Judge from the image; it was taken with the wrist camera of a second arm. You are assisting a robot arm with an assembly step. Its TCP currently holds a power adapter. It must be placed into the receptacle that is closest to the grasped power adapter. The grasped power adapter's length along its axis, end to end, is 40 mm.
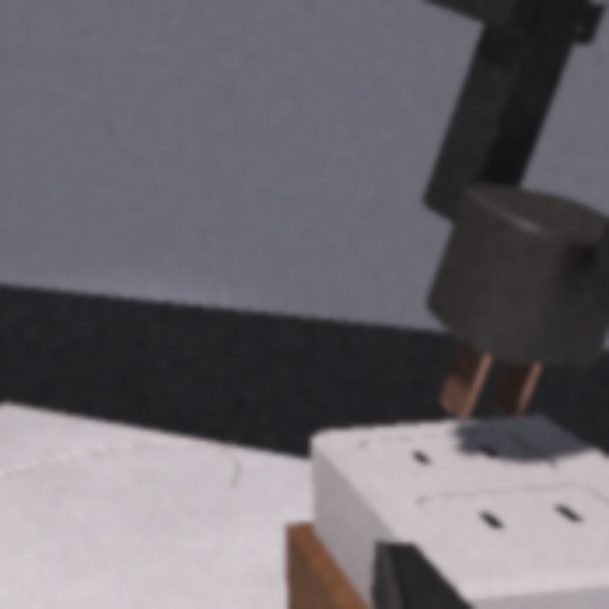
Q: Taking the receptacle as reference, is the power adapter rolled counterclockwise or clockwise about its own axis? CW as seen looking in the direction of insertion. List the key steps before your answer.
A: Across its bottom, its midline runs from [468, 402] to [490, 420]
Matched to the receptacle, that would run from [473, 402] to [485, 419]
So it's rolled about 19° counterclockwise
Final answer: counterclockwise
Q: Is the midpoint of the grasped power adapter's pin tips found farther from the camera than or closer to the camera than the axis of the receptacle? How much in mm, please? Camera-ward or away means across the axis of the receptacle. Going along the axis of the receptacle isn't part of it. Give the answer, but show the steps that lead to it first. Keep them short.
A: Bottom at [479, 411], receptacle at [454, 455]
Gap along the axis ≈ 7.9 mm
Pushed straight in, it lands at [479, 453]
Its miss has a component of 2.8 px farther from the camera
Scale that way ≈ 1.72 px/mm
Offset = 2.8 / 1.72 = 1.6 mm
Final answer: 1.6 mm farther
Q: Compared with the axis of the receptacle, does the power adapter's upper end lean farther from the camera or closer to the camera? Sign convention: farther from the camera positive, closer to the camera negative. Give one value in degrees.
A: -7
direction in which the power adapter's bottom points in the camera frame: [-0.26, 0.92, 0.29]
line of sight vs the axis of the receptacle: 72°
